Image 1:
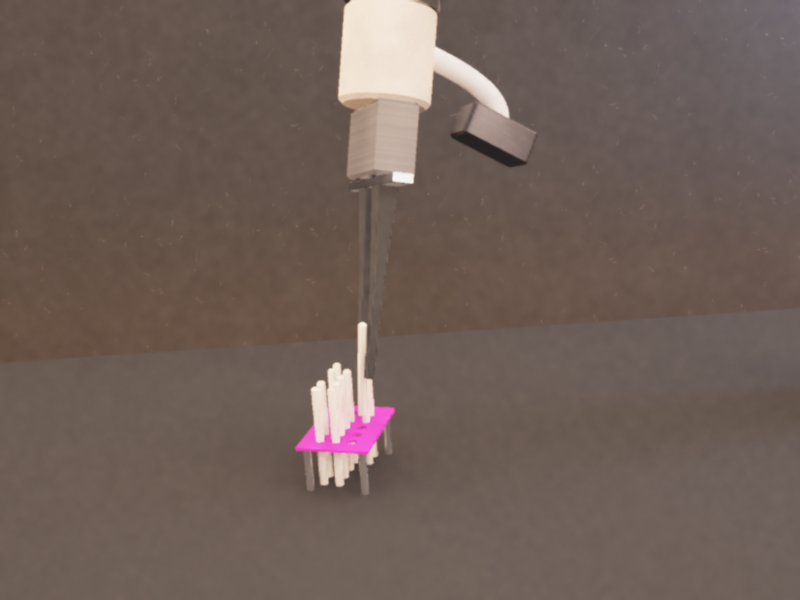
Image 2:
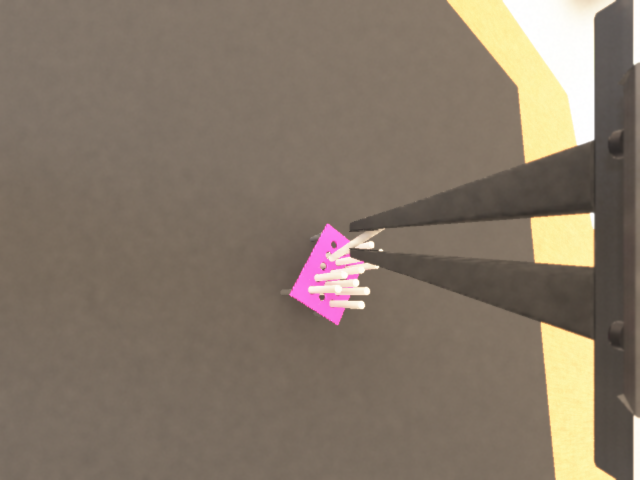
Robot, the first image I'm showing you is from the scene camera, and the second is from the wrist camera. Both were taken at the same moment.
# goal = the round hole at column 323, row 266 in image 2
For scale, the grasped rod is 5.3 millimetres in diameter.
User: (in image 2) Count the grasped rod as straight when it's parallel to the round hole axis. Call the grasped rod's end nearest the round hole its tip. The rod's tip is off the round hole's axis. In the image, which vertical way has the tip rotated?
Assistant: Down
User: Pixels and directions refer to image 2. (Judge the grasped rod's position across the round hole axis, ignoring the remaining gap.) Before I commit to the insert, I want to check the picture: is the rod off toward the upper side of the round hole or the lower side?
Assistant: It's off toward the upper side in the picture.
